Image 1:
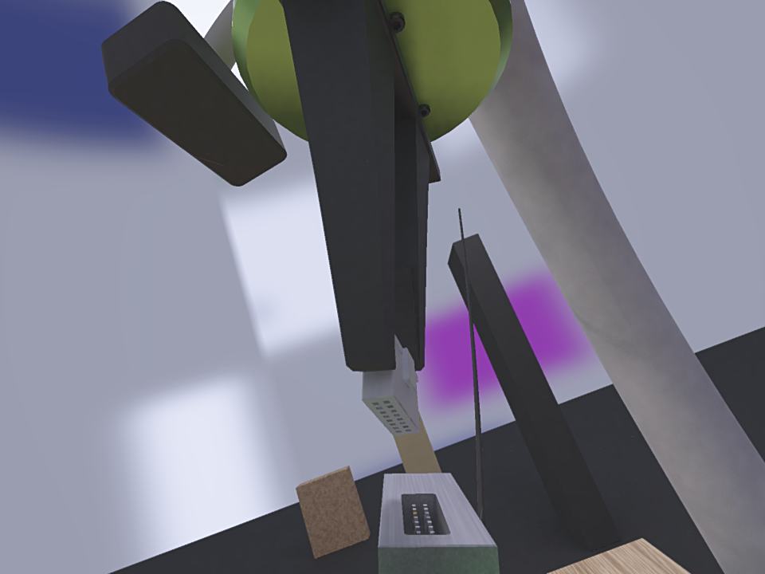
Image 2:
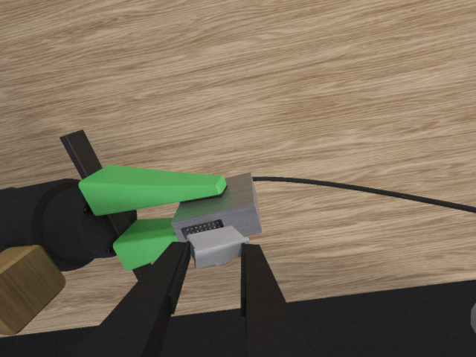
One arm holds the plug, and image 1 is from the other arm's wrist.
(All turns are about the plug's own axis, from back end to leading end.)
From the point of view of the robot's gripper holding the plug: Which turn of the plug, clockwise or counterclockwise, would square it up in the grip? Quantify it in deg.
Clockwise, 2°
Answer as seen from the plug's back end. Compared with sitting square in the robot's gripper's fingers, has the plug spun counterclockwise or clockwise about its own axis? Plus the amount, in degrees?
Counterclockwise, 2°
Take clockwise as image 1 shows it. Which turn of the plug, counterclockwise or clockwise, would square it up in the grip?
Counterclockwise
